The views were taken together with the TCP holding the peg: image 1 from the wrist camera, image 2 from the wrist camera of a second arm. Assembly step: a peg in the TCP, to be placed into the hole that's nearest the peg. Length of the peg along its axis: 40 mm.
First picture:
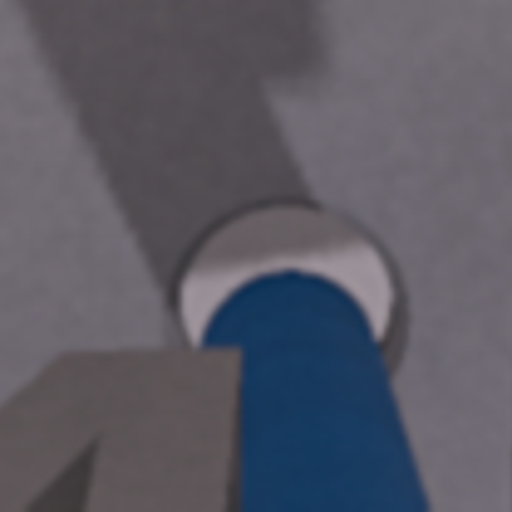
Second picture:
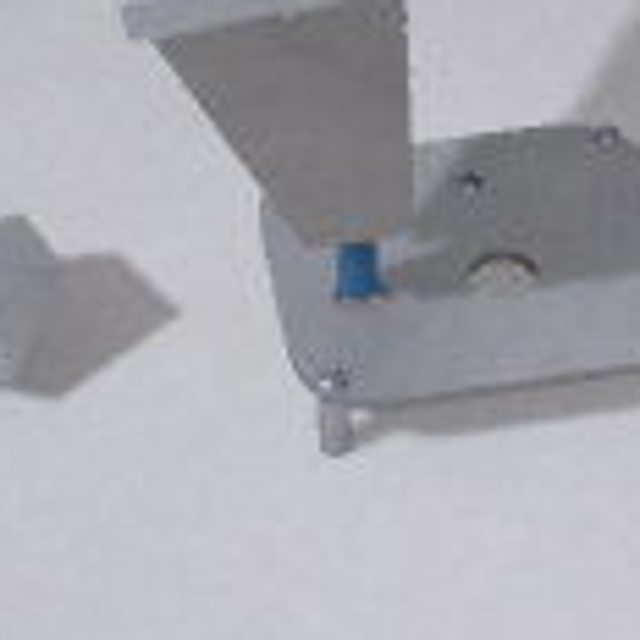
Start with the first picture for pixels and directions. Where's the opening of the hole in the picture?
(286, 319)

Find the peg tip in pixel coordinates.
(286, 353)

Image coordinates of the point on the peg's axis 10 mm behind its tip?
(311, 469)

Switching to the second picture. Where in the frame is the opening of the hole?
(361, 295)

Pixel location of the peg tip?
(357, 288)

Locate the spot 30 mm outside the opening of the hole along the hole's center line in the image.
(356, 151)

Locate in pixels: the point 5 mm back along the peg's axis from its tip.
(357, 267)

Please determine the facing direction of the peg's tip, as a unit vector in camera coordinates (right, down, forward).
[0.04, 0.71, 0.71]

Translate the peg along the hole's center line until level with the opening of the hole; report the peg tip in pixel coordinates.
(357, 295)

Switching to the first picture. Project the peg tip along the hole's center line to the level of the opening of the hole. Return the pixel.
(286, 336)

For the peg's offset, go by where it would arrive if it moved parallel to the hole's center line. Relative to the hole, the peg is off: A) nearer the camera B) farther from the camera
B

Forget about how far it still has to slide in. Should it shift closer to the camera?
Yes

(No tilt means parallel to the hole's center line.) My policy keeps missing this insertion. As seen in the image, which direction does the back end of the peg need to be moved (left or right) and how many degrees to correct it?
Left, 4 degrees

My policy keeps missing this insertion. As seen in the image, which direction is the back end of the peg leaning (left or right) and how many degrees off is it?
Right, 4 degrees

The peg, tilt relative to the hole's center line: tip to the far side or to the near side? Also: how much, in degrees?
Far side, 1°

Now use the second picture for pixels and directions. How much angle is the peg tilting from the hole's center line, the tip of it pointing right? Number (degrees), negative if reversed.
-2
